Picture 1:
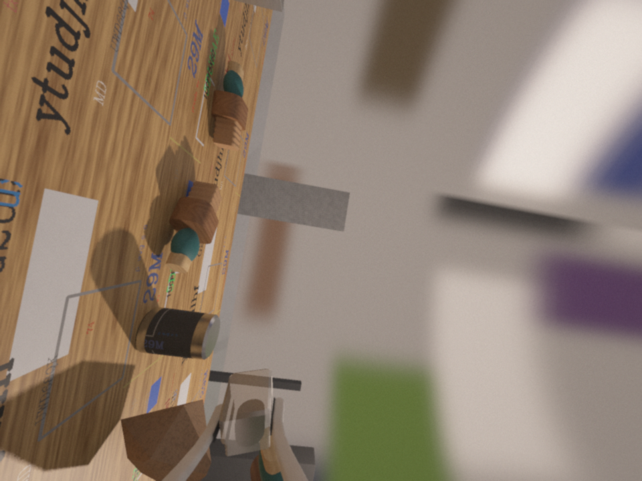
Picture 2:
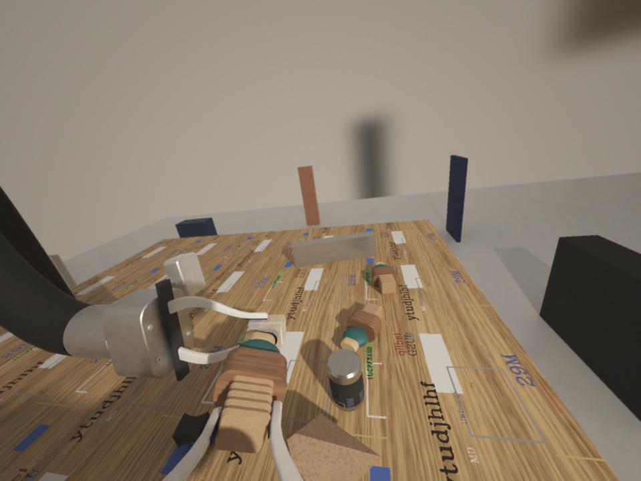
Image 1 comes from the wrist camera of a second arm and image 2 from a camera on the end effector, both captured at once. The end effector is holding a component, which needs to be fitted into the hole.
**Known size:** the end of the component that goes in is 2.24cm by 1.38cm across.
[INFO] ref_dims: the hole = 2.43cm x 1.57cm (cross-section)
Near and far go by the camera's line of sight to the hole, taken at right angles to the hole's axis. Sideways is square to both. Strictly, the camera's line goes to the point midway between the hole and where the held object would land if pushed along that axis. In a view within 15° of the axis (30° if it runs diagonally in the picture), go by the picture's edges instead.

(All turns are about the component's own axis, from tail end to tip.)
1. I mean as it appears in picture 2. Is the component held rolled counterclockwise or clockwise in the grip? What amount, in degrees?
Clockwise, 16°
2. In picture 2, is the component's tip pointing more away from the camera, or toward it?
Away
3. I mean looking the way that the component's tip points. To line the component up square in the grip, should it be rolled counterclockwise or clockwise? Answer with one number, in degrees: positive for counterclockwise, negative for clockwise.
16
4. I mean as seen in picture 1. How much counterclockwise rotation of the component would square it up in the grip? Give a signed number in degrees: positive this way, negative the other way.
-16
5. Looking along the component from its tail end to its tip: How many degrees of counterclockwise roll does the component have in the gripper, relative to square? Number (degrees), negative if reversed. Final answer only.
-16
